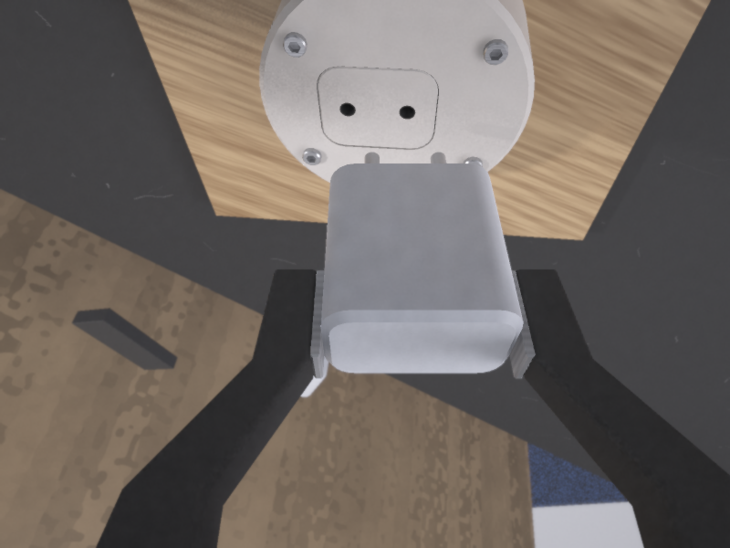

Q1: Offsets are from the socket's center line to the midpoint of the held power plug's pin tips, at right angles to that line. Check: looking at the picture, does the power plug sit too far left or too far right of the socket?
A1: Too far right

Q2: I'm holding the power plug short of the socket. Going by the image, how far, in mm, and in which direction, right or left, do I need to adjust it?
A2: 10.0 mm, left

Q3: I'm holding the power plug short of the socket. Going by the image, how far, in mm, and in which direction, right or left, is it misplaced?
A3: 10.0 mm, right

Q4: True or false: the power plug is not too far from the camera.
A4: True

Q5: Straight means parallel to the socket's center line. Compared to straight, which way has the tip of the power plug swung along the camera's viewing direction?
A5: Away from the camera

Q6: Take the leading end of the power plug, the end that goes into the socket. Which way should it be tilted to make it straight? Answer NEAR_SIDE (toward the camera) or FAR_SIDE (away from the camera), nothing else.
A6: NEAR_SIDE

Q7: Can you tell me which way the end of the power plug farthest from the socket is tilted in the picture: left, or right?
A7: Right

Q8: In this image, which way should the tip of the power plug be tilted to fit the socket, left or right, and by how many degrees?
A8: Right, 6 degrees
